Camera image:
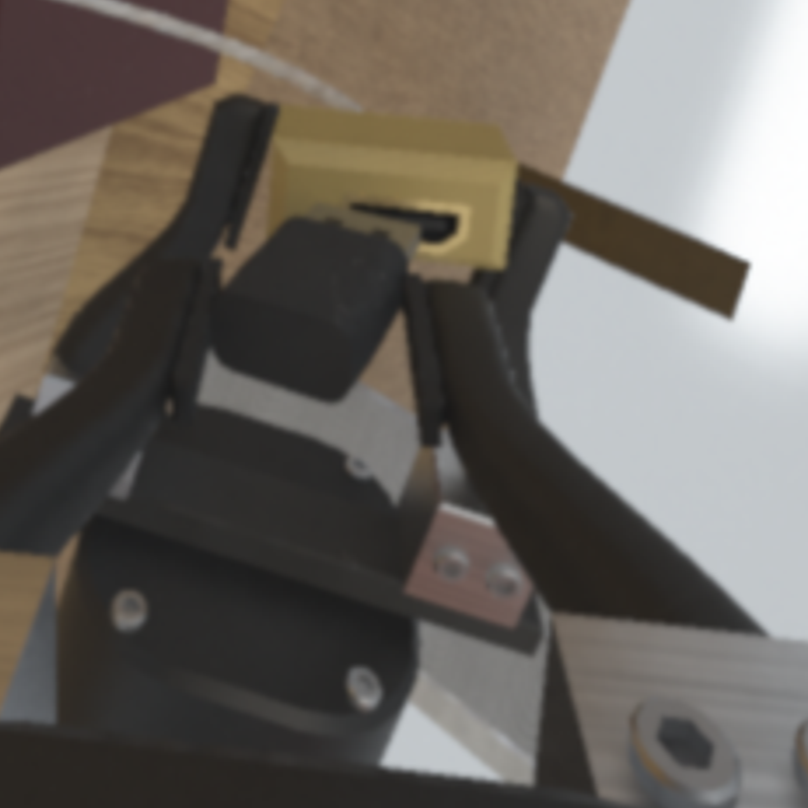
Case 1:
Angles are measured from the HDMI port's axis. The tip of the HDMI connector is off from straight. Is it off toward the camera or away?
away
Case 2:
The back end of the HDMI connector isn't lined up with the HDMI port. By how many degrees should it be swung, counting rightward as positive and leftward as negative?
+20°
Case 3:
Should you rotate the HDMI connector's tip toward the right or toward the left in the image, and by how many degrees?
Toward the left, 20°
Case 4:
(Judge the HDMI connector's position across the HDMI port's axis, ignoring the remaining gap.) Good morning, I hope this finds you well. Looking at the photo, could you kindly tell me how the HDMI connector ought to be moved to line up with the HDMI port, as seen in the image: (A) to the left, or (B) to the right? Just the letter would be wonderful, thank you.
B
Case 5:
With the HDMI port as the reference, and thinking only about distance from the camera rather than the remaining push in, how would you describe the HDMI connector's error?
Closer to the camera than the target
